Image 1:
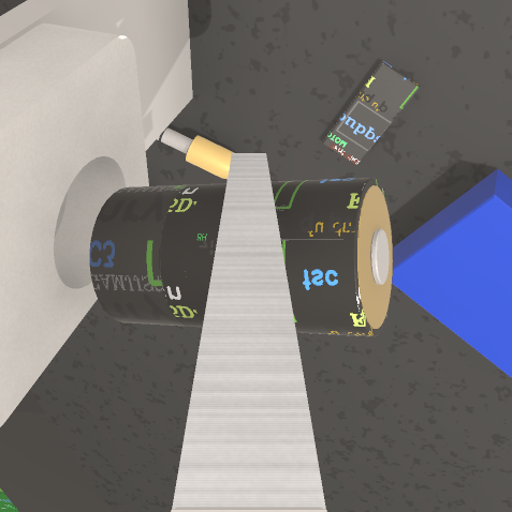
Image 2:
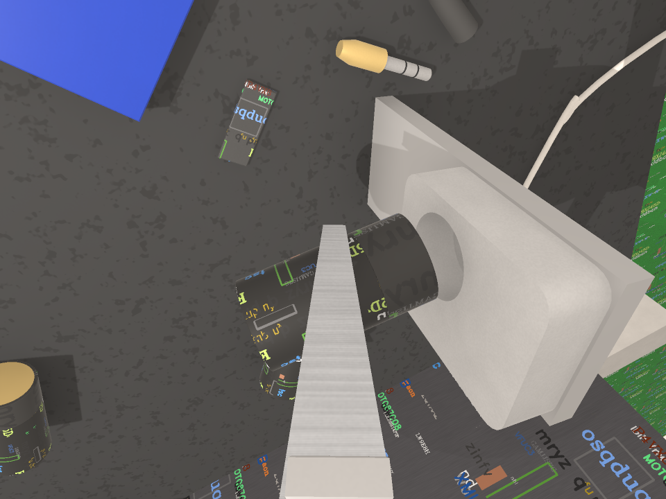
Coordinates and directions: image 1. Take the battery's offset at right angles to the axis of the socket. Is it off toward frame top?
No
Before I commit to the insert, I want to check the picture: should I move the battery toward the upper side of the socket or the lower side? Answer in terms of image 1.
Move it toward the upper side in the picture.
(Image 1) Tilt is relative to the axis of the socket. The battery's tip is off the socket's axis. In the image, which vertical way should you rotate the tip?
Up
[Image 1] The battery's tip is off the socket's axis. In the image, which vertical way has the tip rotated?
Down
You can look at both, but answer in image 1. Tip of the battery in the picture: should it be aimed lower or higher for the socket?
higher
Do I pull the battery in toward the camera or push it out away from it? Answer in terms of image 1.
Pull it in toward the camera, 1.7 mm.
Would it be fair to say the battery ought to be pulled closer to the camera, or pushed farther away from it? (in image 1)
pulled
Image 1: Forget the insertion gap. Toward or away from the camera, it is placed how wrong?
Too far away from the camera
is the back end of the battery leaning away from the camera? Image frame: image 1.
no
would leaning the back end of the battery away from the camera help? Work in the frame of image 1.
yes
